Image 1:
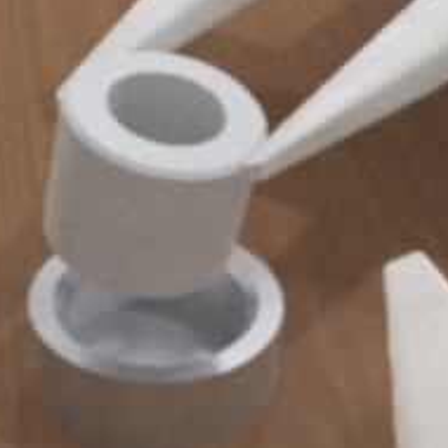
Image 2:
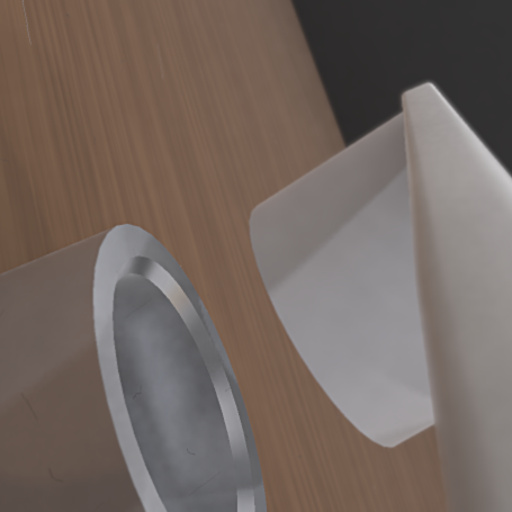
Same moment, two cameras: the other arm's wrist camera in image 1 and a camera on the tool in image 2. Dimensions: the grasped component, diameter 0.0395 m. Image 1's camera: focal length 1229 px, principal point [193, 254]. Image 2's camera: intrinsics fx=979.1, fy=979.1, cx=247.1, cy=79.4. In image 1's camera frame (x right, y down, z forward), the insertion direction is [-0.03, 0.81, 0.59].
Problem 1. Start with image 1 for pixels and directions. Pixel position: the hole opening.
[156, 297]

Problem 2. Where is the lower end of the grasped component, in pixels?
[139, 229]

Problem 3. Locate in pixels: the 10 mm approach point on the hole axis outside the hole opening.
[157, 261]

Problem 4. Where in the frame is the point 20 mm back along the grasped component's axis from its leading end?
[156, 154]

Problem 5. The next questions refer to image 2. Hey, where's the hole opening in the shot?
[189, 405]

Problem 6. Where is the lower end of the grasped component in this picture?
[327, 319]

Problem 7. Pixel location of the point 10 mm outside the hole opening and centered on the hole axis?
[251, 381]

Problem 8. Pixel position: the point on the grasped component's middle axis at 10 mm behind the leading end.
[384, 285]

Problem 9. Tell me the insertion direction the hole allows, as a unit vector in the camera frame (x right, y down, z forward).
[-0.91, 0.39, 0.16]

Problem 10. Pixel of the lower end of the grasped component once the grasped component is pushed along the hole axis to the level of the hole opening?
[191, 371]

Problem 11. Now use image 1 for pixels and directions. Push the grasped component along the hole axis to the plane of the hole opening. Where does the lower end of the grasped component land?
[138, 315]

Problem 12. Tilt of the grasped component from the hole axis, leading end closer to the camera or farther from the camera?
farther

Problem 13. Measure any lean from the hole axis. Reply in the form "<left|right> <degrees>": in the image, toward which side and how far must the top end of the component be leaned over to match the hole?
left 9

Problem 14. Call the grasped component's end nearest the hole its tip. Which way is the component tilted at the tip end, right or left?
Left

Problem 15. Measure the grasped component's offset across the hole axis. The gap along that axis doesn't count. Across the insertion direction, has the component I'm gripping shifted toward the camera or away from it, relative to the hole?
It has shifted toward the camera.

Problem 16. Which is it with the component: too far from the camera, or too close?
Too close to the camera, 6.2 mm.

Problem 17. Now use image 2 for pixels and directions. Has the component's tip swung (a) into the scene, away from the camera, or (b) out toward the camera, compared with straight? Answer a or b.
a

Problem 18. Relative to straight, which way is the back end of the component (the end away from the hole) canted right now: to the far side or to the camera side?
Camera side

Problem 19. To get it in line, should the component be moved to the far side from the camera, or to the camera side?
To the camera side, 5.8 mm.

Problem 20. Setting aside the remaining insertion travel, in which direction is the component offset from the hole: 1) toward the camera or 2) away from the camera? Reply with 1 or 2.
2
